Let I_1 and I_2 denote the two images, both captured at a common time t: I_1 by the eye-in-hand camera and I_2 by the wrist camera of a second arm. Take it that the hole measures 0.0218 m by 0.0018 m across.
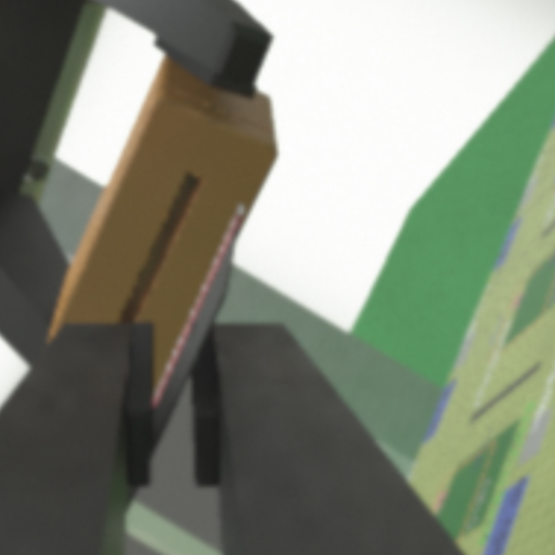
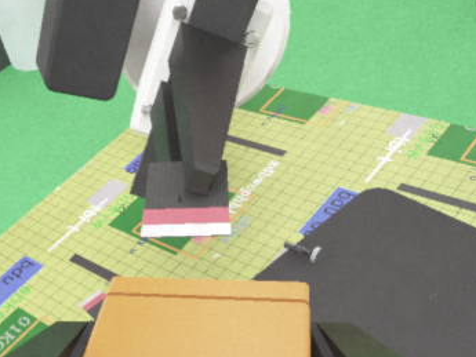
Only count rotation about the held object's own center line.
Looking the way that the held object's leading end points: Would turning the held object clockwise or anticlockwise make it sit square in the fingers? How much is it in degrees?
23° anticlockwise

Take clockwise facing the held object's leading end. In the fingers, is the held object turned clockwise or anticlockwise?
Anticlockwise

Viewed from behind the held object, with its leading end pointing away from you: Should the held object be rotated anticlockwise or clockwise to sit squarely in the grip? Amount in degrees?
23° anticlockwise
